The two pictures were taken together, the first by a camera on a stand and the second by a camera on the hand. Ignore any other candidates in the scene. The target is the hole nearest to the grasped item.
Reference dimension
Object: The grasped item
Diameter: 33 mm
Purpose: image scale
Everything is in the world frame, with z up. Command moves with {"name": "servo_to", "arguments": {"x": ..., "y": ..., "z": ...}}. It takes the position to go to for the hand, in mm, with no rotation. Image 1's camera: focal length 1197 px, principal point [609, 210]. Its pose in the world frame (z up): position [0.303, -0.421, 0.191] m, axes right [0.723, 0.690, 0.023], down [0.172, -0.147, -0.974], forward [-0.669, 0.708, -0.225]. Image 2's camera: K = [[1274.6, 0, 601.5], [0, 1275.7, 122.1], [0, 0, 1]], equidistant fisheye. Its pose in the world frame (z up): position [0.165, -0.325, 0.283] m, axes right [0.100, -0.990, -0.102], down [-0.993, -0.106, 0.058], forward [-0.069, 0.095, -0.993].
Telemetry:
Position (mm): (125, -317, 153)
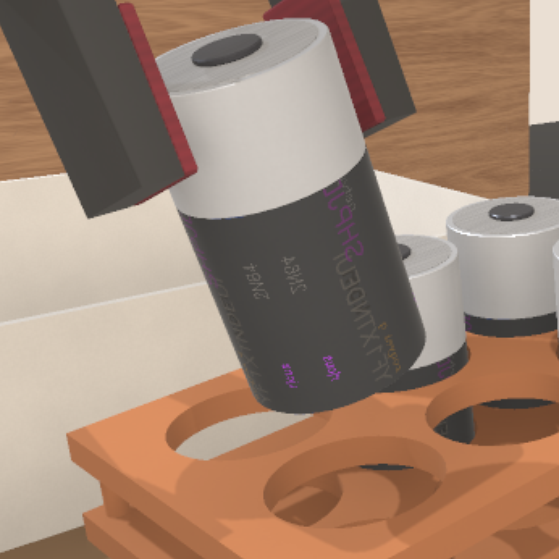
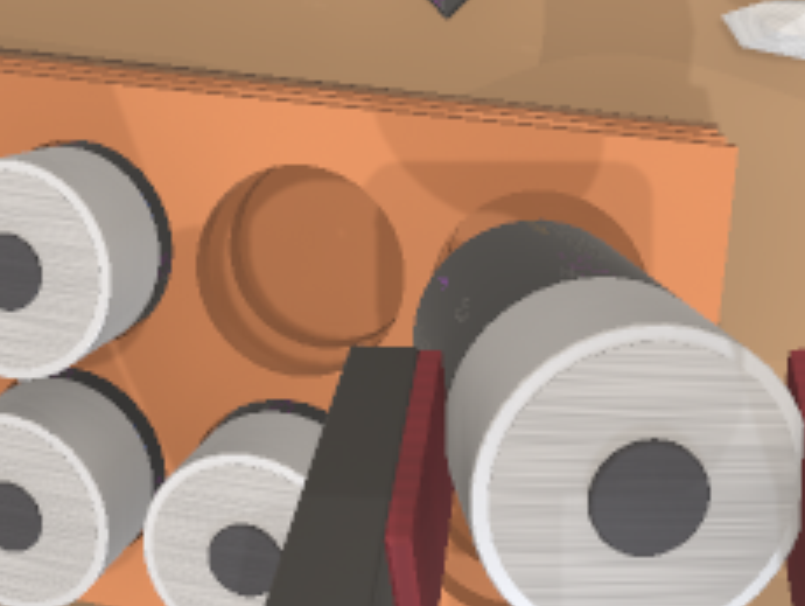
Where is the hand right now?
(125, -317, 153)
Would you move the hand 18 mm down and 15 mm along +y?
{"name": "servo_to", "arguments": {"x": 125, "y": -302, "z": 135}}
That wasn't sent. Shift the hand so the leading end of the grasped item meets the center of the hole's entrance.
{"name": "servo_to", "arguments": {"x": 125, "y": -314, "z": 128}}
